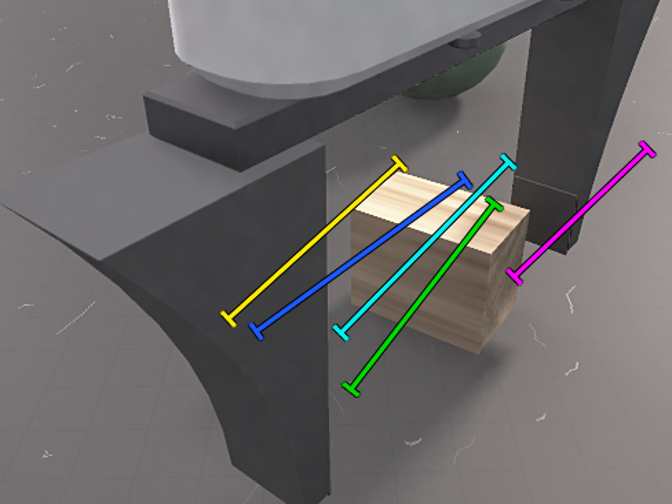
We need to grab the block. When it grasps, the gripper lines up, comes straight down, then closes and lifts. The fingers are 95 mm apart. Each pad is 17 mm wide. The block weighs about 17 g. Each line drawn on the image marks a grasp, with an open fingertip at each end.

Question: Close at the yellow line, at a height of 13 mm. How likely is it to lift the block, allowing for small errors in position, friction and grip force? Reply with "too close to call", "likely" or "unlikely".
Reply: unlikely
